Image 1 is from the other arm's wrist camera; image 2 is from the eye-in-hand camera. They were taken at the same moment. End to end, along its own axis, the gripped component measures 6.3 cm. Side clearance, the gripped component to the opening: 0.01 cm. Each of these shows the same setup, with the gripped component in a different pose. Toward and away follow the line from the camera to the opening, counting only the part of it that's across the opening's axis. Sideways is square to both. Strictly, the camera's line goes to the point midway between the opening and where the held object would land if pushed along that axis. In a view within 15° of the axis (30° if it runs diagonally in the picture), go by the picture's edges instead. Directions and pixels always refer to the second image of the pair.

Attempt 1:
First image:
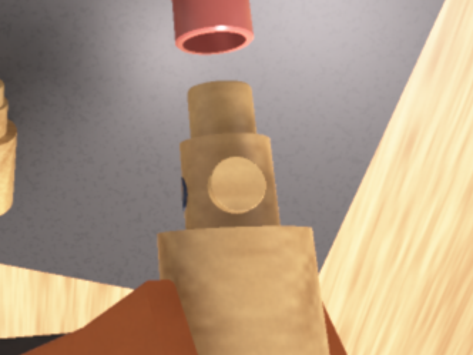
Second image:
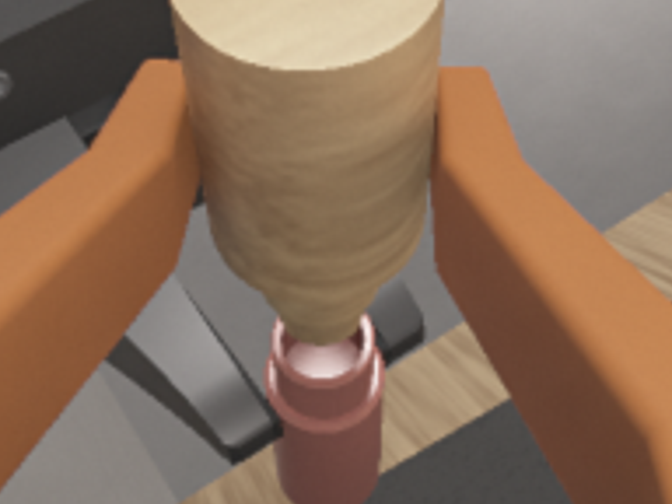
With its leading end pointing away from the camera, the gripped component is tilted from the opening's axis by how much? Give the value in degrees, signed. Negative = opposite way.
0
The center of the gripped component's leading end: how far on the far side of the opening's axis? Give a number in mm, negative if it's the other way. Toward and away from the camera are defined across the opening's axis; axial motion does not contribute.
0.0
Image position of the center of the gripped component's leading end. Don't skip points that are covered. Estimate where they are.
x=321, y=308
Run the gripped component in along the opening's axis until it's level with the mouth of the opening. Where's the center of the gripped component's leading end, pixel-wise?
x=322, y=338

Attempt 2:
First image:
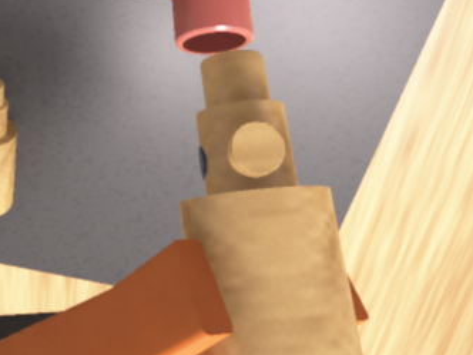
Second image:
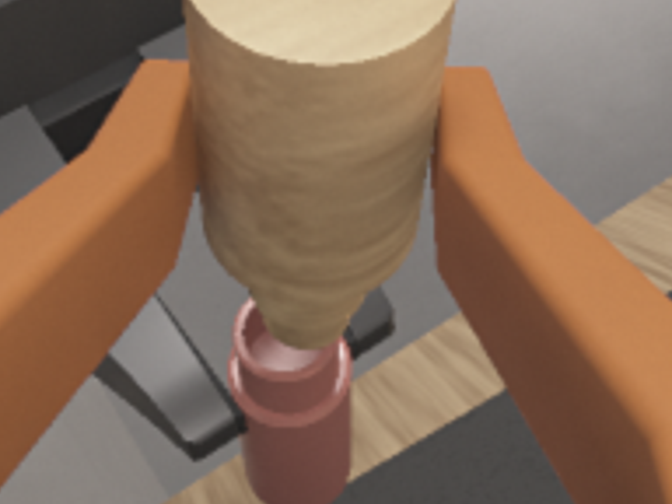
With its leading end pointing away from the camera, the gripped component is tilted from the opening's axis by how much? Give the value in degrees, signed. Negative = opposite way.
-1
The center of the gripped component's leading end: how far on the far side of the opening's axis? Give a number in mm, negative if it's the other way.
0.6
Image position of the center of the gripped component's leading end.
x=306, y=312
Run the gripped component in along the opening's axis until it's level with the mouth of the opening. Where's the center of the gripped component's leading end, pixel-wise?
x=307, y=323

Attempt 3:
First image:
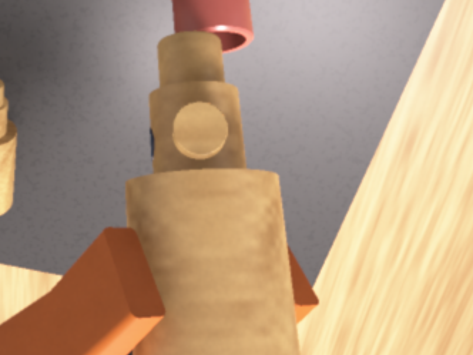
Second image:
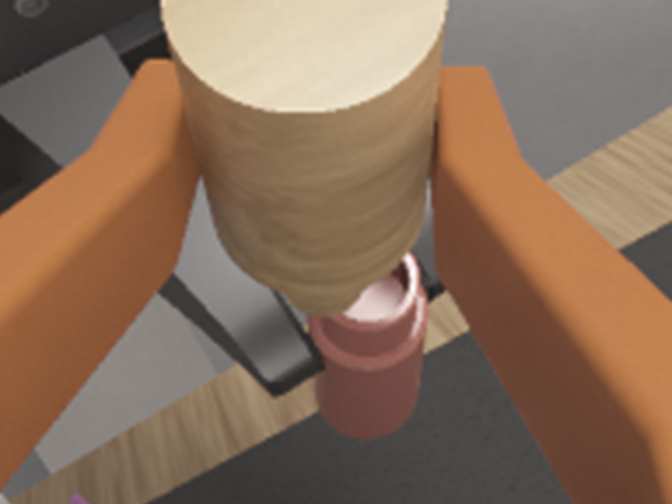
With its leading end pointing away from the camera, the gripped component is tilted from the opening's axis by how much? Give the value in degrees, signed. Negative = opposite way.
0
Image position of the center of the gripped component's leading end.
x=324, y=278
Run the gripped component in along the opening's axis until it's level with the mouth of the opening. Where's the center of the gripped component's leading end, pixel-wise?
x=324, y=280

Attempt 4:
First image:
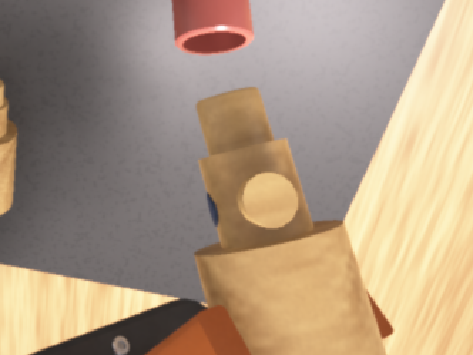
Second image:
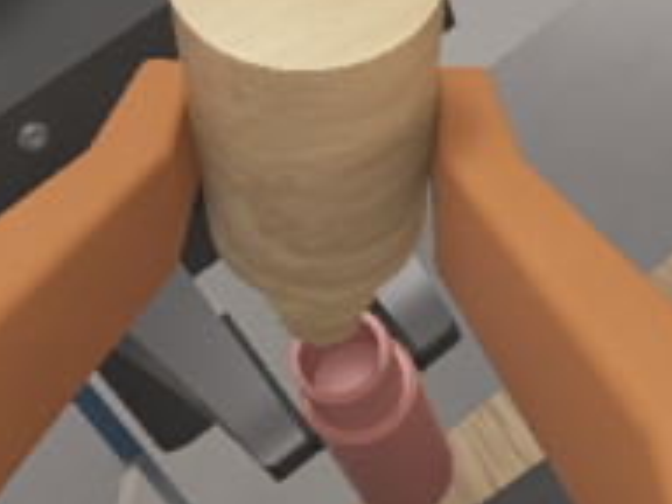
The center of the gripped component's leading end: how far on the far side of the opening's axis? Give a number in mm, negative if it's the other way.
1.3
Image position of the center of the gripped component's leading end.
x=321, y=308
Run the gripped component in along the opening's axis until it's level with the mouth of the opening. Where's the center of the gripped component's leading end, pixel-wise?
x=339, y=341

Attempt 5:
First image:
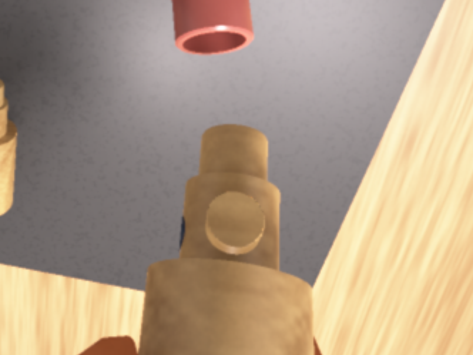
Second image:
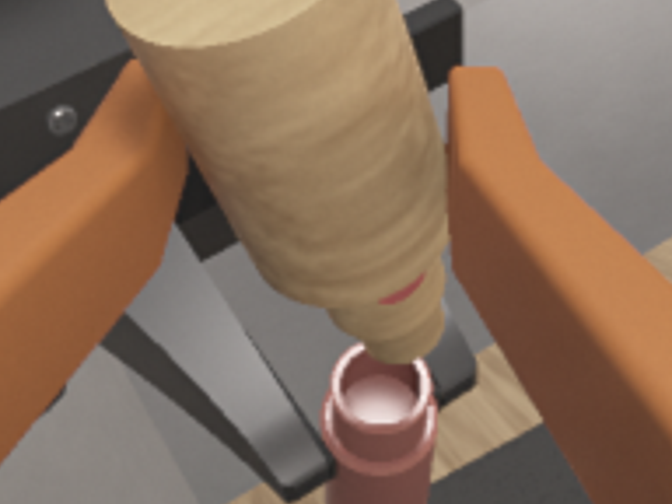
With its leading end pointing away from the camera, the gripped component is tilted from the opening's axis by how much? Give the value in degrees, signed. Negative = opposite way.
-4
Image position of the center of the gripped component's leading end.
x=402, y=327
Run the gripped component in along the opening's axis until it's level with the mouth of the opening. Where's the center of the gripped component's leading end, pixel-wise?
x=398, y=384
